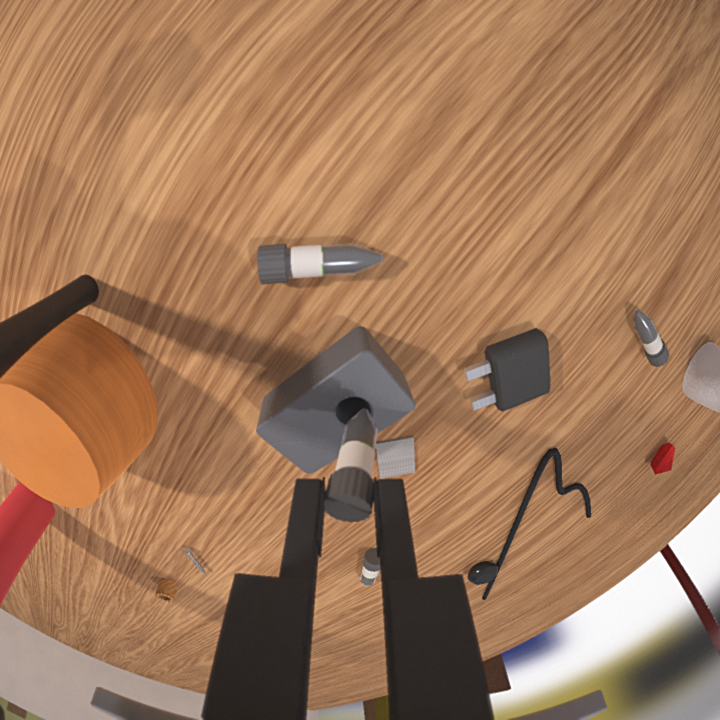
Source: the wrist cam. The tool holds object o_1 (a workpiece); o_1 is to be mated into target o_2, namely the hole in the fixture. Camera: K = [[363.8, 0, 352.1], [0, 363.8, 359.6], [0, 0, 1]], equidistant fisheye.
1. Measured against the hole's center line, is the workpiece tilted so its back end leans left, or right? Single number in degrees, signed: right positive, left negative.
-13
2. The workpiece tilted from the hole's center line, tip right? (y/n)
Yes
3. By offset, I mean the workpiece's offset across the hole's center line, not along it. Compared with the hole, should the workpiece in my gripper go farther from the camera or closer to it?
It should go farther from the camera.
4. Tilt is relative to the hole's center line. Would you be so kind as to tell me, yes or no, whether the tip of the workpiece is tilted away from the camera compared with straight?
No
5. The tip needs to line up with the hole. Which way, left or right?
Left
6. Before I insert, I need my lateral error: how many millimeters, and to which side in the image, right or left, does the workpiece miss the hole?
5.3 mm, right
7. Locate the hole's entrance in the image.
[353, 413]
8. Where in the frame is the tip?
[364, 411]
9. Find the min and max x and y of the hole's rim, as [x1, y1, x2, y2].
[335, 398, 371, 427]
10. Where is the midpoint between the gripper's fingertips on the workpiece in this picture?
[349, 487]
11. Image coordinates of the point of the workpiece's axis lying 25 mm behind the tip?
[357, 449]
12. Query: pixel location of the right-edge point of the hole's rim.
[371, 410]
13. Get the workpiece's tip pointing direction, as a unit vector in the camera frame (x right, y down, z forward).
[0.14, -0.52, 0.84]
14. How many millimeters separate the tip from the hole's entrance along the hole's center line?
4.9 mm
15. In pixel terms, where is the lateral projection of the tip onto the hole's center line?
[354, 419]
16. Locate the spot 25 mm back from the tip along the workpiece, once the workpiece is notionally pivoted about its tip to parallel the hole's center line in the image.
[370, 447]
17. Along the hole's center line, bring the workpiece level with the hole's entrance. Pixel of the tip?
[363, 405]
